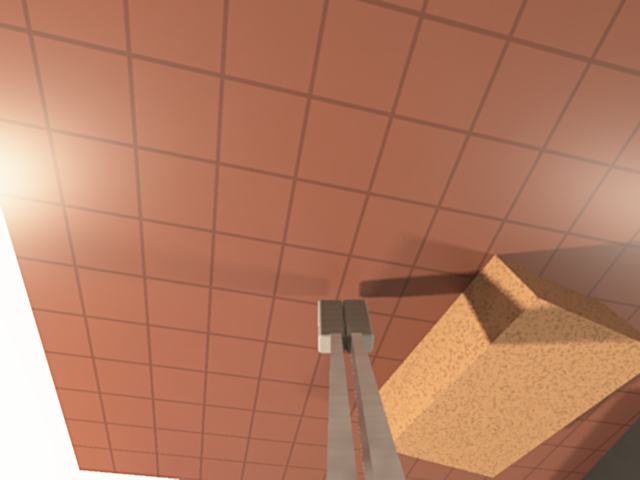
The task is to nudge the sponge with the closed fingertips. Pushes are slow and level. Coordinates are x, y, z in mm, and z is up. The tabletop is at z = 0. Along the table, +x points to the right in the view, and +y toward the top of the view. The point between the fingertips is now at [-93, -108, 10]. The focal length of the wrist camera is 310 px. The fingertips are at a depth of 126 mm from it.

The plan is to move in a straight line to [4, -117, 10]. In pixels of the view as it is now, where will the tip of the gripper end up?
[570, 322]

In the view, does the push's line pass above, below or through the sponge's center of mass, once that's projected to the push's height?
Above it

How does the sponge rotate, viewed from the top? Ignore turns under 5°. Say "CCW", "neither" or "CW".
CW
